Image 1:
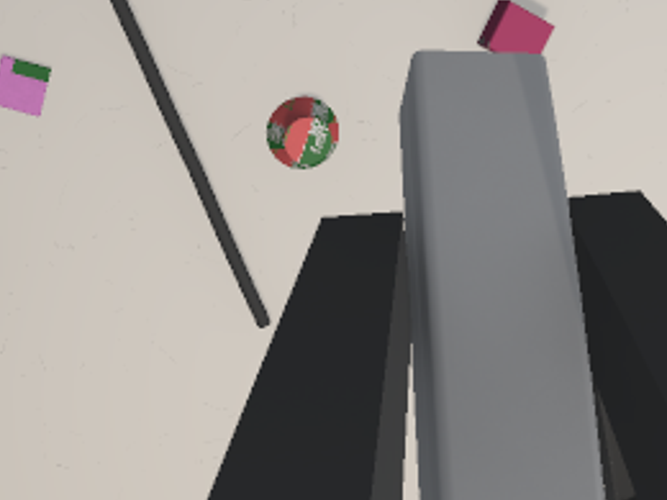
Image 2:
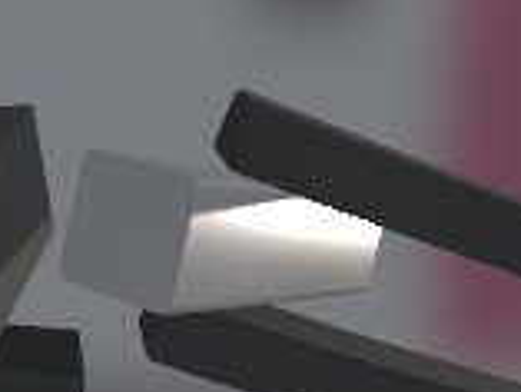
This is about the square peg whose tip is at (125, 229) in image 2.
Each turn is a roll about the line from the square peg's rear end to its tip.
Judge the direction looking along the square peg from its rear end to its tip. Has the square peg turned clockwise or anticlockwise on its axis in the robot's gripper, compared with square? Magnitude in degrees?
clockwise, 11°
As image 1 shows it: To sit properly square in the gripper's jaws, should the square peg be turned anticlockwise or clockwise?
anticlockwise
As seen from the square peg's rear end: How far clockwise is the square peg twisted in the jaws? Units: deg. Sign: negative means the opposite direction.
+11
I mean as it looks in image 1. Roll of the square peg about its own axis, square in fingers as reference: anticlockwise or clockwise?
clockwise
